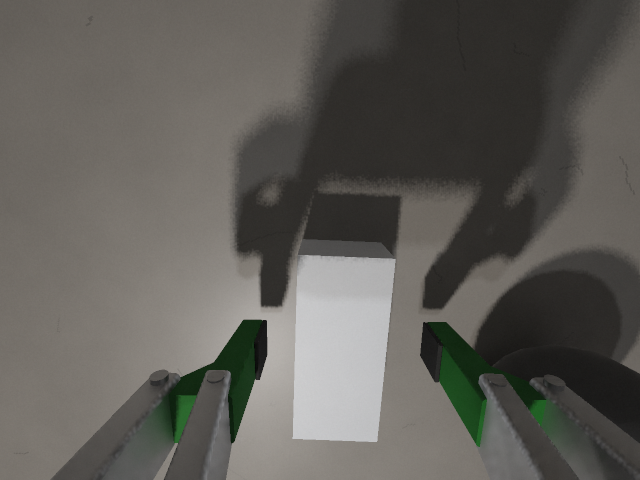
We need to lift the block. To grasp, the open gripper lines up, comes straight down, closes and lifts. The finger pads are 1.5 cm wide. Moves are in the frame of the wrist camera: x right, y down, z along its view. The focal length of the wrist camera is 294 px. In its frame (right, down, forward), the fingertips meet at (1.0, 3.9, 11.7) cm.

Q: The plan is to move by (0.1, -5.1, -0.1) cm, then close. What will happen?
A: The fingers miss it, and close on air.

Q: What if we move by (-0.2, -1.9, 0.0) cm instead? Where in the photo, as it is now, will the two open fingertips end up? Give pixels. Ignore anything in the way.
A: (261, 288) and (415, 290)
